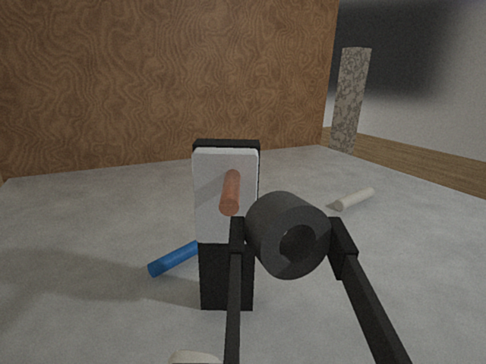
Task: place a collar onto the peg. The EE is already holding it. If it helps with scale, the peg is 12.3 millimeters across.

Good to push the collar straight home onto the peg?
No. Swing the collar's back end 20° left and 6° farther from the camera, pivoting on its leading end. Shift the collar 22.0 mm left and 18.2 mm farther from the camera. Then slide it straight on.
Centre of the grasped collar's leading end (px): [275, 223]
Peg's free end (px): [228, 207]
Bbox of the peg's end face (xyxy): [218, 198, 239, 216]
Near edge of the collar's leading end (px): [274, 190]
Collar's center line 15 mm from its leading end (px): [294, 241]
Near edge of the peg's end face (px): [228, 198]
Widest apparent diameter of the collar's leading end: 70 px
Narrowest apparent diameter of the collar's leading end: 57 px
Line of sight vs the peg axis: 28°
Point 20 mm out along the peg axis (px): [226, 224]
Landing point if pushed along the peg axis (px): [266, 178]
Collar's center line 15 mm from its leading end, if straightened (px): [279, 246]
